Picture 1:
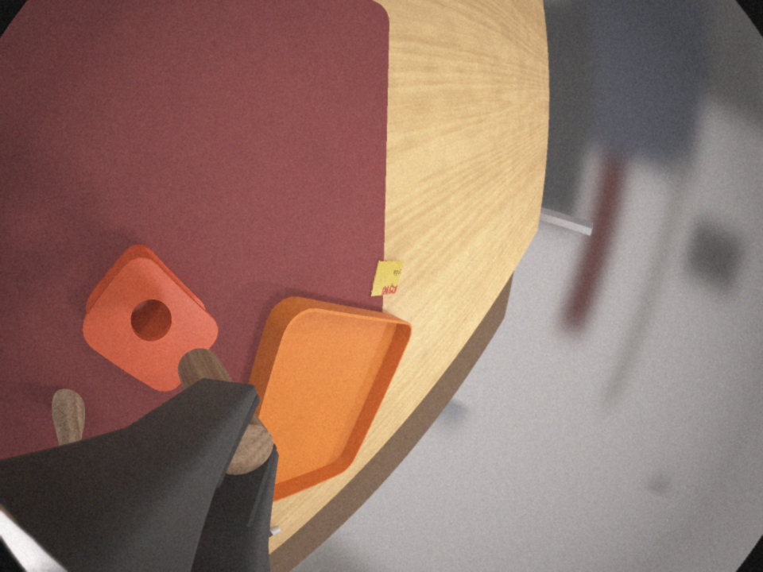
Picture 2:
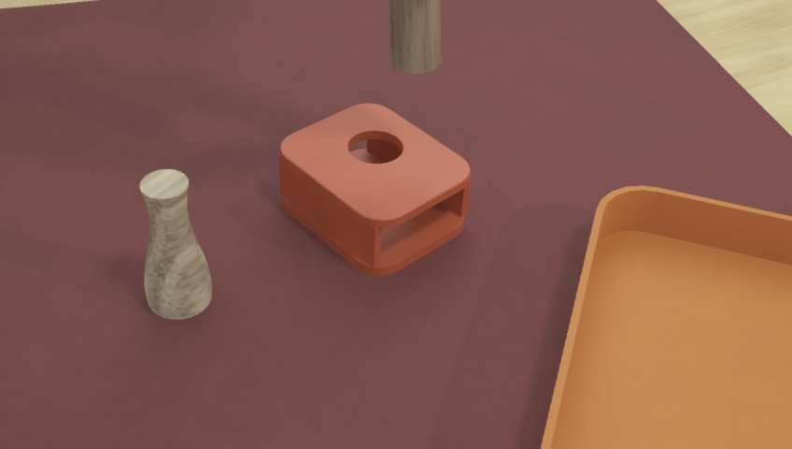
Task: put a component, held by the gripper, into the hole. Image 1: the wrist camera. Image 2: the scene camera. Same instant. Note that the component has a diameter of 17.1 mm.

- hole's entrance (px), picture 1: (151, 320)
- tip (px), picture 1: (199, 369)
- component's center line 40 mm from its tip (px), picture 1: (237, 440)
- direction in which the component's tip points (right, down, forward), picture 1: [-0.72, -0.23, 0.65]
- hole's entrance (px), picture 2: (375, 146)
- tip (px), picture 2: (415, 62)
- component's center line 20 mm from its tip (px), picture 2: (414, 6)
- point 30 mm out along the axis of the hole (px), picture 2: (378, 76)
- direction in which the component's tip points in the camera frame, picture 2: [0.03, 0.82, 0.56]
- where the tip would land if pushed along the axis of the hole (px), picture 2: (409, 153)
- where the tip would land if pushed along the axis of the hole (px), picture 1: (176, 323)
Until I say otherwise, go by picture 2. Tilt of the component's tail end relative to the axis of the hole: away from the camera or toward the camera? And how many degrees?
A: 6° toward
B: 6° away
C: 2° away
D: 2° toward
B
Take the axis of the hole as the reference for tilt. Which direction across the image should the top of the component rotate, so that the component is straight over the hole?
Right
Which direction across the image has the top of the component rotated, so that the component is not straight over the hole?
Left
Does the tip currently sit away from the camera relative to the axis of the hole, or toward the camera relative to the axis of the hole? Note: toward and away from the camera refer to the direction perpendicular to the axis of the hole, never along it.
toward
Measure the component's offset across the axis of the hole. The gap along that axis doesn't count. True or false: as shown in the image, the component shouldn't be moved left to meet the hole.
False
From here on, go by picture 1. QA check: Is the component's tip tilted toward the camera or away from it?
The tip is tilted 7° away from the camera.
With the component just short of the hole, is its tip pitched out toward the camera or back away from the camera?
Back away from the camera
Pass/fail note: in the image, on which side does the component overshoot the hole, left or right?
Right
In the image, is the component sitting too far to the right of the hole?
Yes
